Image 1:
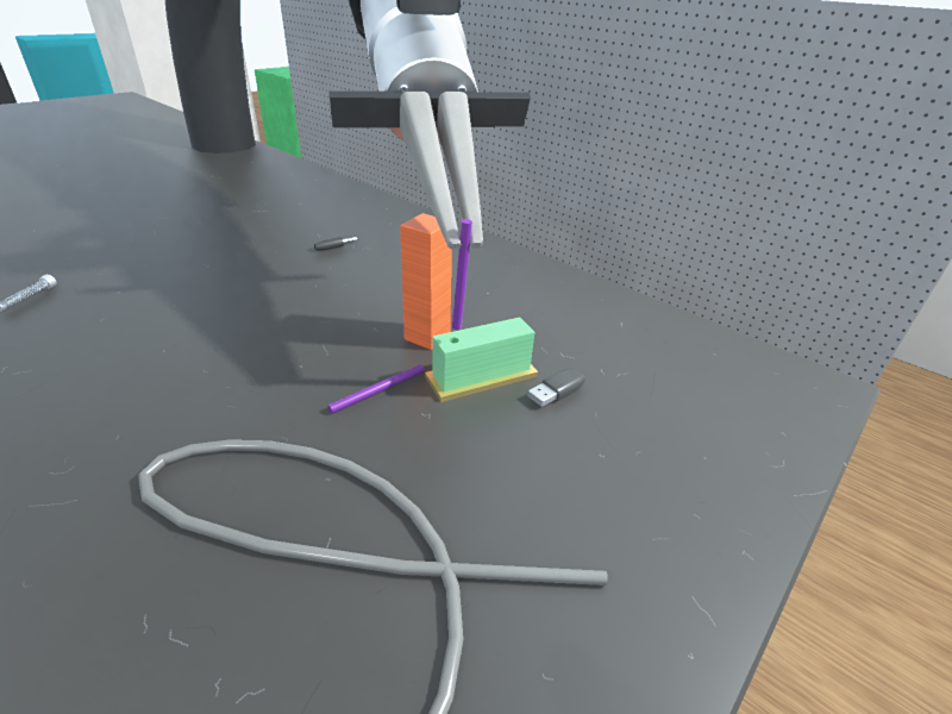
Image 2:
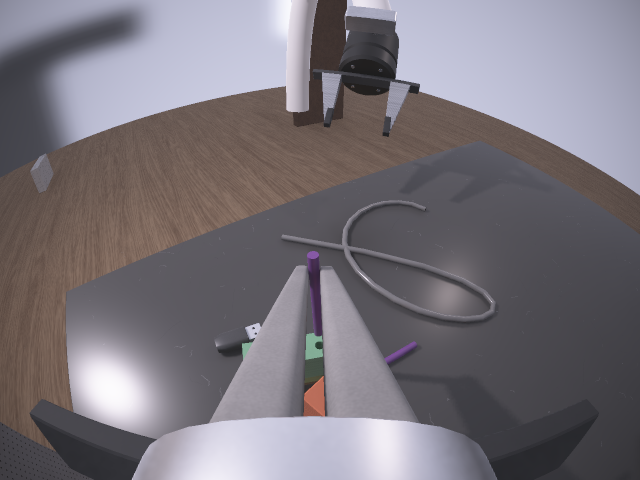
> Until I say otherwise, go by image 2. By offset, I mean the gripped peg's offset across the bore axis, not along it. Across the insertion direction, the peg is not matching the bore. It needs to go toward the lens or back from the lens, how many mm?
Toward the lens, 2.6 mm.
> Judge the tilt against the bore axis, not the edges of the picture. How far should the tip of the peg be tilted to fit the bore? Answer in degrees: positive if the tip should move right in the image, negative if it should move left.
-3°
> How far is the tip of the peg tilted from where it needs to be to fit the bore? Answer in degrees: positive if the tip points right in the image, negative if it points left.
+3°
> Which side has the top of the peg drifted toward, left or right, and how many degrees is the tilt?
Left, 3°
